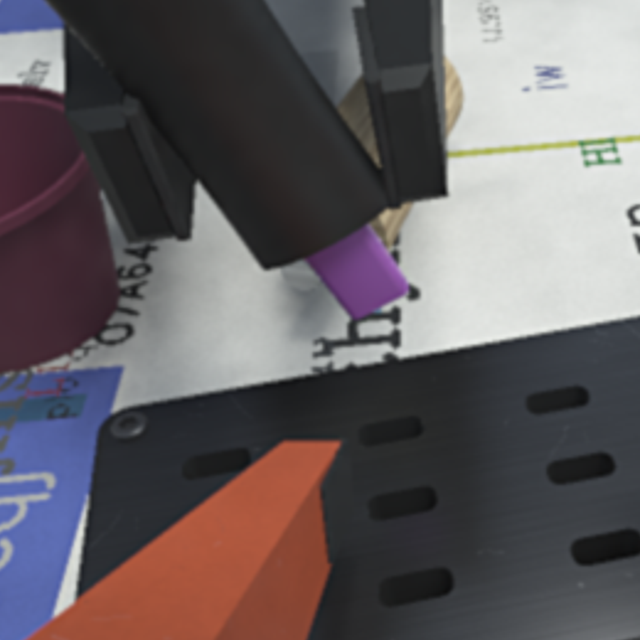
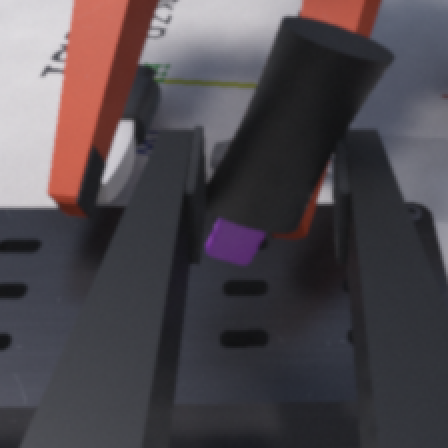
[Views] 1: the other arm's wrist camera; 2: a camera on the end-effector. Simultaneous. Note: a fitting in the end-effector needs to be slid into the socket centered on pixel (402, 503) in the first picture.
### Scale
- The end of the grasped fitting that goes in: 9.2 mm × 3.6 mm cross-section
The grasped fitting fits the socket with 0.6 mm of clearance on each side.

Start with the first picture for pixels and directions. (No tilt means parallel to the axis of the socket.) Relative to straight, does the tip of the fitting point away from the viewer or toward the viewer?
toward
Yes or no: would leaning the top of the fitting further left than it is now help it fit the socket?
no
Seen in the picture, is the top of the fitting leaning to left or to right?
left
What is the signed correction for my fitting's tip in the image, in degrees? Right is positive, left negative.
-21°
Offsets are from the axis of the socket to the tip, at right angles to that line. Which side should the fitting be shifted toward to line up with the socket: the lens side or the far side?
the lens side
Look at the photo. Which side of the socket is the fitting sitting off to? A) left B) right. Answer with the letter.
B
